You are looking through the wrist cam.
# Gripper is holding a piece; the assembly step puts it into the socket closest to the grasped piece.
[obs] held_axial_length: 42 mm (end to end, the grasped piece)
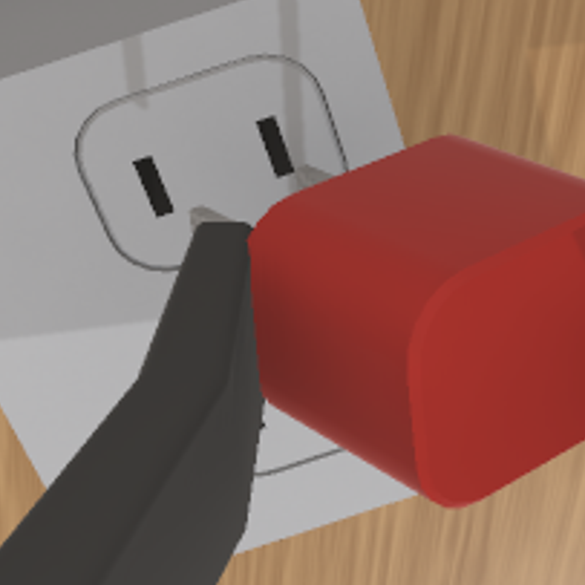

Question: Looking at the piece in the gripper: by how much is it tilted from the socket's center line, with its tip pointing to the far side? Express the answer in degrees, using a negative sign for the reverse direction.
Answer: 6
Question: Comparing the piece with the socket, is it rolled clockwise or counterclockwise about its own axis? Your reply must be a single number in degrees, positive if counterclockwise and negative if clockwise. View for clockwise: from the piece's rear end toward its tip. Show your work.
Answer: Across its tip, its midline runs from (247, 185) to (255, 243)
Matched to the socket, that would run from (241, 188) to (261, 240)
So it's rolled about 13° clockwise
Answer: -13
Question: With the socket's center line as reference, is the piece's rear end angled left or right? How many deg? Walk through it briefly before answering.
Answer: Tip at (251, 214)
30 mm back along its center line: (452, 308)
If it were straight, that would be at (286, 393)
The difference has a component of 180.4 px right
At about 11.79 px/mm, that's 180.4 / 11.79 = 15.3 mm
Its rear end leans asin(15.3 / 30) = 31° that way, so its tip points left
Answer: right, 31°
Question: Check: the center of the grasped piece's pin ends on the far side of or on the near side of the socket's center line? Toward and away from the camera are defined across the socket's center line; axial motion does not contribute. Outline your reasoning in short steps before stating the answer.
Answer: Tip at (251, 214), socket at (214, 167)
Gap along the axis ≈ 3.9 mm
Pushed straight in, it lands at (247, 195)
Its miss has a component of 34.0 px to the far side
Scale that way ≈ 8.79 px/mm
Offset = 34.0 / 8.79 = 3.9 mm
Answer: far side
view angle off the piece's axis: 39°
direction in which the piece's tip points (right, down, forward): [-0.65, -0.32, 0.69]
